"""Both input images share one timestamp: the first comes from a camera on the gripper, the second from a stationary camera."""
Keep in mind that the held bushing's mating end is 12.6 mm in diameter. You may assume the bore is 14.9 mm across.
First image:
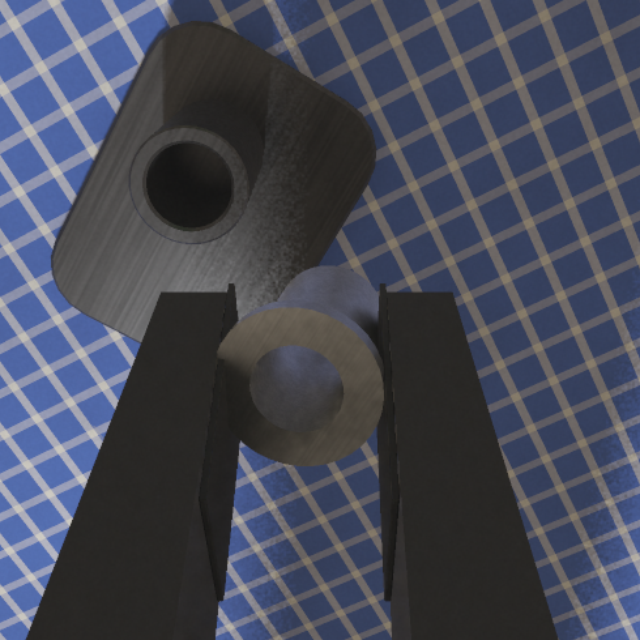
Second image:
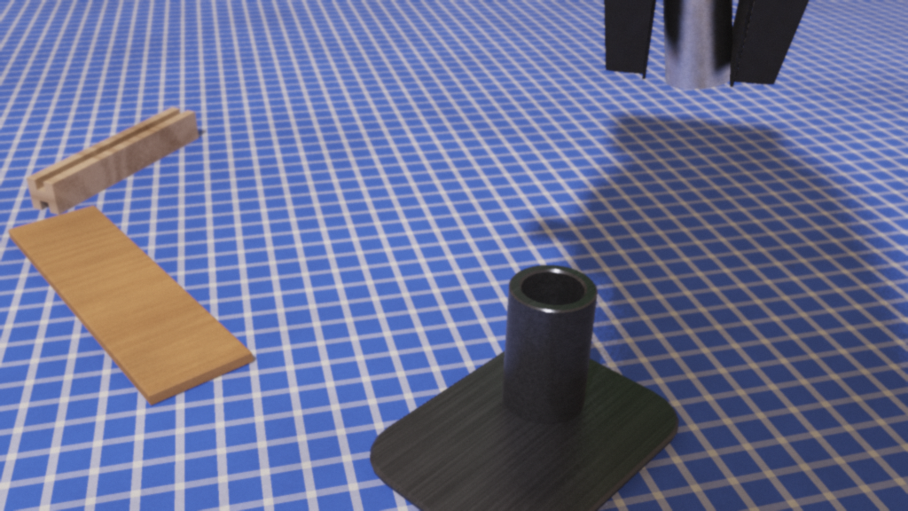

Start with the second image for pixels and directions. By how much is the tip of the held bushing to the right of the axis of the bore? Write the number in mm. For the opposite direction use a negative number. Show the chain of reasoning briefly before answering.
Tip at (698, 78), bore at (553, 286)
Gap along the axis ≈ 53.9 mm
Pushed straight in, it lands at (660, 307)
Its miss has a component of 109.4 px to the right
Scale that way ≈ 4.4 px/mm
Offset = 109.4 / 4.4 = 24.9 mm
=> 24.9
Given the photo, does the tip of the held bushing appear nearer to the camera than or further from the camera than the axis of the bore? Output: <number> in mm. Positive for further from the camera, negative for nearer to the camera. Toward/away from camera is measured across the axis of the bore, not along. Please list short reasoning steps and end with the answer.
The second image: tip at (698, 78), bore at (553, 286)
The first image: tip at (331, 316), bore at (188, 186)
Let g be the gap along the axis, d the offset away from the second image's camera, and s the offset to the right in the second image
s ≈ 24.9 mm
In the second image it looks 43.2 mm out along the axis: 0.85 g + 0.53 d - 0.04 s = 43.2
In the first image it looks 2.8 mm out along the axis: 0.27 g - 0.77 d - 0.58 s = 2.8
Solving: g = 54.1 mm, d = -3.4 mm
=> -3.4
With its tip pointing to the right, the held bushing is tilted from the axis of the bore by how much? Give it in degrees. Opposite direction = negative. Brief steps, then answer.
Tip at (698, 78)
10 mm back along its center line: (697, 27)
If it were straight, that would be at (706, 27)
The difference has a component of 8.9 px to the left
At about 5.4 px/mm, that's 8.9 / 5.4 = 1.6 mm
Its rear end leans asin(1.6 / 10) = 9° that way, so its tip points to the right
=> 9
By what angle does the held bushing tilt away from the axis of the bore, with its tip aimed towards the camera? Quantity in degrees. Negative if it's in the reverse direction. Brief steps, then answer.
If it were straight, the held bushing would be seen about 72° from end-on
It's seen about 72° from end-on
Its rear end leans 72 - 72 = 0°
=> 0
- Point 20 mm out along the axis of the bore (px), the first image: (168, 216)
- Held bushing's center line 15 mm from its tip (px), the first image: (305, 369)
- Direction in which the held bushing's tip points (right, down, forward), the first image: [0.17, -0.38, 0.91]
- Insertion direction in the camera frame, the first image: [0.00, -0.39, 0.92]
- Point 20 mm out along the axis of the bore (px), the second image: (559, 210)
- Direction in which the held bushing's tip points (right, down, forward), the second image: [0.14, 0.87, 0.47]
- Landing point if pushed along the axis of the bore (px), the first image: (332, 204)
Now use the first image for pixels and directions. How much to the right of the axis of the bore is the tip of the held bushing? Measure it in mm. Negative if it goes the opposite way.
24.9
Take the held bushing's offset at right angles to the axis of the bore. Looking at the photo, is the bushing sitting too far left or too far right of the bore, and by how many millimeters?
Too far right, 24.9 mm
